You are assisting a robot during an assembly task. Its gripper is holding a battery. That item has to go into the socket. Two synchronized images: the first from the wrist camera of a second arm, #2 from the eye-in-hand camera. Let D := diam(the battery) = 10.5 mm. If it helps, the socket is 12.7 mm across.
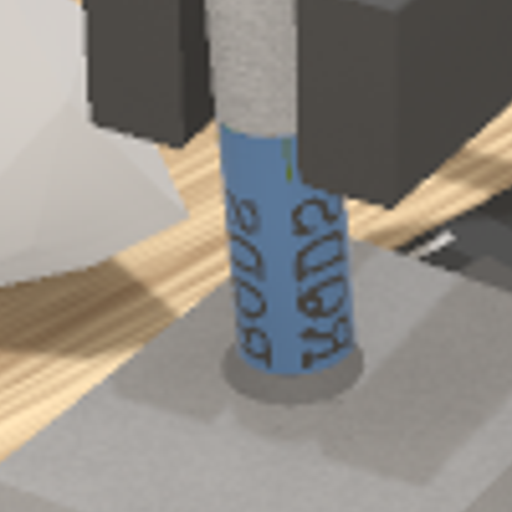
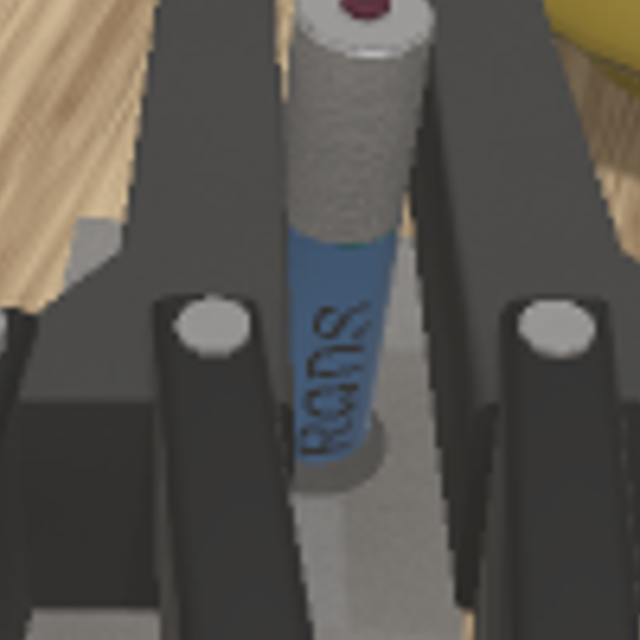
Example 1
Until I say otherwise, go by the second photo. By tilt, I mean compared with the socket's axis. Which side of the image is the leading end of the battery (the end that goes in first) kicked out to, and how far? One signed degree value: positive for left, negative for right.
4°
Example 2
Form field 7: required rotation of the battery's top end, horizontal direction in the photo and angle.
Left, 4°
